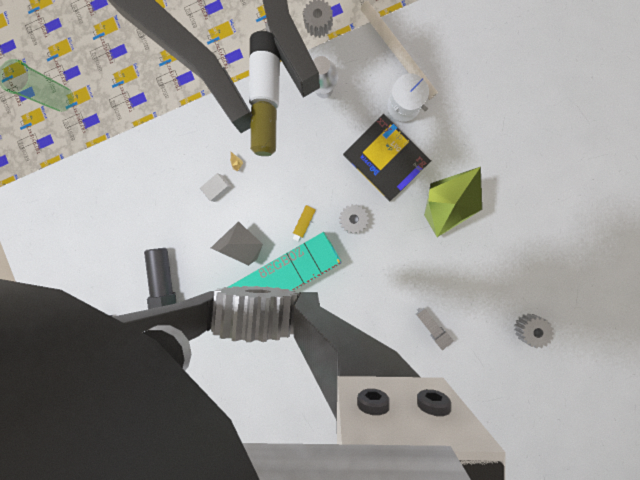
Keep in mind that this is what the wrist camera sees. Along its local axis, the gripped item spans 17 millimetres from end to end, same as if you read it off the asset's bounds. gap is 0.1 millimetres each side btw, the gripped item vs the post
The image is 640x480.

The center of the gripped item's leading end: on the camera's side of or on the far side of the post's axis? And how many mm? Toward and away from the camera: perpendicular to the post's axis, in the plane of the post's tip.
Far side, 3.6 mm
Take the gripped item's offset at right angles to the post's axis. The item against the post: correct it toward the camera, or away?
toward the camera
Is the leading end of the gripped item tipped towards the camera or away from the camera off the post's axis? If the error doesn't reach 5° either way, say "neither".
neither
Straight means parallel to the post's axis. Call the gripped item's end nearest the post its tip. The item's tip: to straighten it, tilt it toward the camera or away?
Toward, by 2°.
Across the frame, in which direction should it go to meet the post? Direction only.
right
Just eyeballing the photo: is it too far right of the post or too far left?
It's too far left.
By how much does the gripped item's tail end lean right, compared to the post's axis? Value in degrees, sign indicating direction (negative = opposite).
-4
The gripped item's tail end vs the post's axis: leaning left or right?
Left
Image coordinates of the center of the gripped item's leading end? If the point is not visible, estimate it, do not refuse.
(258, 291)
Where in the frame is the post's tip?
(263, 154)
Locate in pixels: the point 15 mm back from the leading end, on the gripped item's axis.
(255, 325)
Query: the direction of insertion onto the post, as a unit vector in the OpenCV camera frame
[0.01, -1.00, 0.03]
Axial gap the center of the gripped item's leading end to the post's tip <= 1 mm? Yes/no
No
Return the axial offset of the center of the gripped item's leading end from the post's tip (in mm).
60.0 mm
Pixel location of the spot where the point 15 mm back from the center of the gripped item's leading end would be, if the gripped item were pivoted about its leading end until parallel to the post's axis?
(257, 325)
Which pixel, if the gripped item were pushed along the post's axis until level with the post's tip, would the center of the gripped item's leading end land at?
(260, 156)
